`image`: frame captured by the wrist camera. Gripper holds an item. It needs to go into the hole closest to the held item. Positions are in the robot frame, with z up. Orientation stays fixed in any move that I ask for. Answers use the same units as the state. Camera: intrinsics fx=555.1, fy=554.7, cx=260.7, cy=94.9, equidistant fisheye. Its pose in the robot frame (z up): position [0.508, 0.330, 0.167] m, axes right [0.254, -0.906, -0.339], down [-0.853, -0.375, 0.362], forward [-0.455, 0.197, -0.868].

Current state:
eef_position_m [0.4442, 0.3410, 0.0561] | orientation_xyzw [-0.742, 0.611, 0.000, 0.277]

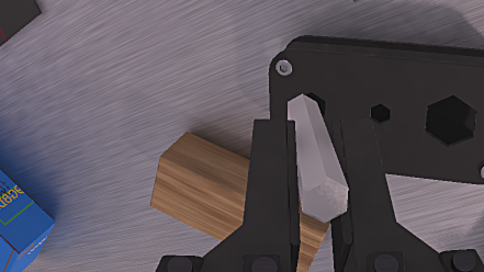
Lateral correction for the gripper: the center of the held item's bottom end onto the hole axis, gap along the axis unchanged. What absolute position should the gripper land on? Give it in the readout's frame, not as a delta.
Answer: [0.4399, 0.3401, 0.0561]
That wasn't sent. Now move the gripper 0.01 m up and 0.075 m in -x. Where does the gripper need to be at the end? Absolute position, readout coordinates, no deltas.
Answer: [0.3692, 0.3410, 0.0661]
